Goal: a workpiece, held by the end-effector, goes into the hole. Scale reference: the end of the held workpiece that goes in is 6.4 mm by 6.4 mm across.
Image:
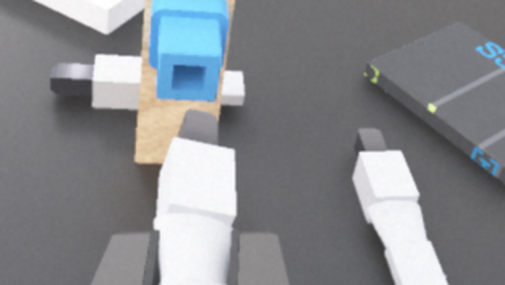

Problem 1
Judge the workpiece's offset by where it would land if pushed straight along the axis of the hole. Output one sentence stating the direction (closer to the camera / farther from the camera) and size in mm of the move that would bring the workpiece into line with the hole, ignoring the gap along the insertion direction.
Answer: Move it 2 mm farther from the camera.

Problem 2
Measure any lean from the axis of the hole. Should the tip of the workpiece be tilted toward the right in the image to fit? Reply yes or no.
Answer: no

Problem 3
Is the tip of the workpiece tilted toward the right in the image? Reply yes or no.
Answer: yes

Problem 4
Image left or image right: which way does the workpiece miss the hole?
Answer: Image right

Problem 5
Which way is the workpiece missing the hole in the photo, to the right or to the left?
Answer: It's missing it to the right.

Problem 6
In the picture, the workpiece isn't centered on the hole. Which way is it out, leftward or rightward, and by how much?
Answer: Rightward, 2 mm

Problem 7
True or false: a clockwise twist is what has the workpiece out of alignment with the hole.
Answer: True
